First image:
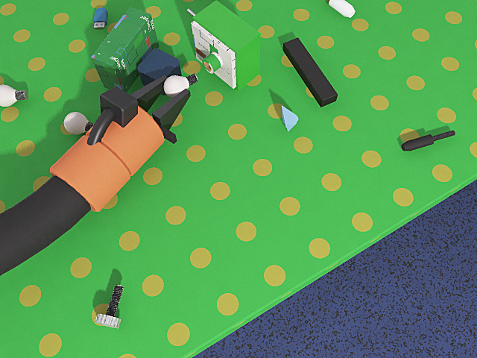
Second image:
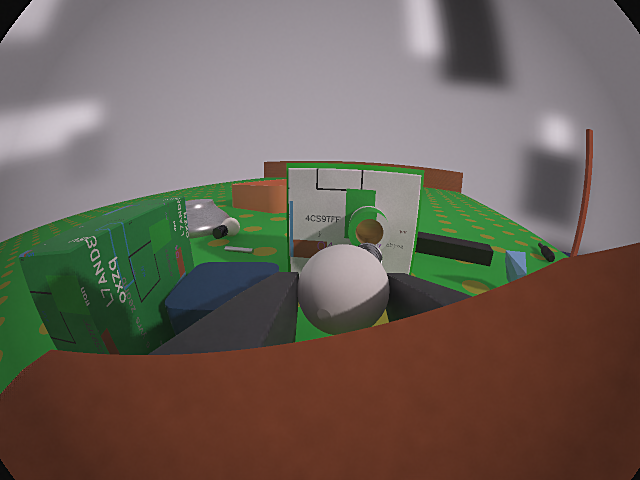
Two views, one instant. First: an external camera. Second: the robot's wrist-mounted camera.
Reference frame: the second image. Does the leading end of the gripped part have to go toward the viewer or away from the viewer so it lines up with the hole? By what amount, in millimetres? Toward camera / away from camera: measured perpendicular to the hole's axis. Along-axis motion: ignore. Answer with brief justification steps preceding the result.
The second image: leading end at [368, 256], hole at [369, 232]
The first image: leading end at [196, 77], hole at [207, 66]
Let g be the gap along the axis, d the offset away from the second image's camera, and s the offset to the right in the second image
s ≈ -1.6 mm
In the second image it looks 9.2 mm out along the axis: 0.27 g + 0.96 d + 0.03 s = 9.2
In the first image it looks 18.6 mm out along the axis: 0.92 g + 0.28 d - 0.27 s = 18.6
Solving: g = 18.4 mm, d = 4.5 mm
Final answer: 4.5 mm toward

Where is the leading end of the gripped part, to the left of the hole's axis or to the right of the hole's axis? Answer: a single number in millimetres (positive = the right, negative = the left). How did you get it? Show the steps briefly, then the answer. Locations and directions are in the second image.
Leading end at [368, 256], hole at [369, 232]
Gap along the axis ≈ 18.4 mm
Pushed straight in, it lands at [367, 242]
Its miss has a component of 3.4 px to the left
Scale that way ≈ 2.16 px/mm
Offset = 3.4 / 2.16 = 1.6 mm
Final answer: -1.6

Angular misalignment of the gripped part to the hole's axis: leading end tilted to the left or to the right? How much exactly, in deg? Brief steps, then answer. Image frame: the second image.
Leading end at [368, 256]
30 mm back along its center line: [340, 294]
If it were straight, that would be at [371, 295]
The difference has a component of 31.4 px to the left
At about 3.56 px/mm, that's 31.4 / 3.56 = 8.8 mm
Its back end leans asin(8.8 / 30) = 17° that way, so its leading end points to the right
Final answer: 17 degrees right
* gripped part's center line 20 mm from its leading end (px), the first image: [181, 84]
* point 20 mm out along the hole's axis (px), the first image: [195, 76]
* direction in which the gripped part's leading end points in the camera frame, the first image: [0.89, -0.44, 0.15]
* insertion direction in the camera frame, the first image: [0.71, -0.64, 0.29]
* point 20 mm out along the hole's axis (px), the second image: [371, 246]
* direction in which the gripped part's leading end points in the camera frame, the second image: [0.43, -0.34, 0.84]
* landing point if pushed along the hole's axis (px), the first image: [207, 68]

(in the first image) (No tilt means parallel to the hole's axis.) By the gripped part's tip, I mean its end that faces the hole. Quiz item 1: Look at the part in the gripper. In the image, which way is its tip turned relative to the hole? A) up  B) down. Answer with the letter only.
B

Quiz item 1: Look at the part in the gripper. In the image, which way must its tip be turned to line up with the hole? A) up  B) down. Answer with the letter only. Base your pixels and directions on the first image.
A
